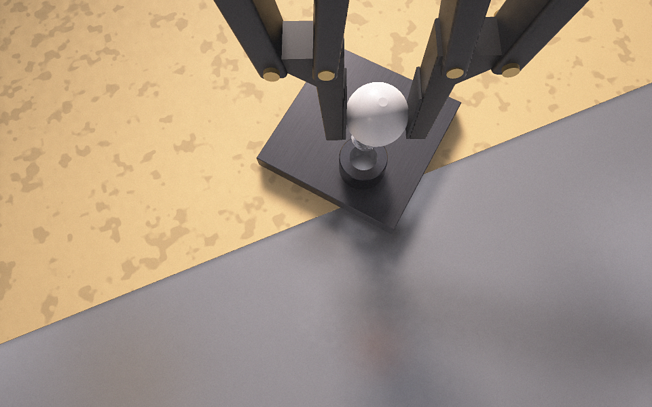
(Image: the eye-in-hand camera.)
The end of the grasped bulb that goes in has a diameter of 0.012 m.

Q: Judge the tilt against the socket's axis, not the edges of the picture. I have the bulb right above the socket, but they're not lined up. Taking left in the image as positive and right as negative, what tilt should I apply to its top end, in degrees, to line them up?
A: 7°
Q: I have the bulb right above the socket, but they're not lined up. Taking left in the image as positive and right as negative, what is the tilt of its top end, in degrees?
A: -7°
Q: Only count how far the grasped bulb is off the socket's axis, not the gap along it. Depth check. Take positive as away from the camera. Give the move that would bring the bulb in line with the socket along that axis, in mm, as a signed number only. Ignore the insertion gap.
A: -3
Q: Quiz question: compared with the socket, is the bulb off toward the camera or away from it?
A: Away from it
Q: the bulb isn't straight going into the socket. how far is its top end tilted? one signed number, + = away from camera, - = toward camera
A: -6°
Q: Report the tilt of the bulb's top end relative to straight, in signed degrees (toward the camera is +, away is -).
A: +6°
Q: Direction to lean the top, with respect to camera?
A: Away from the camera.
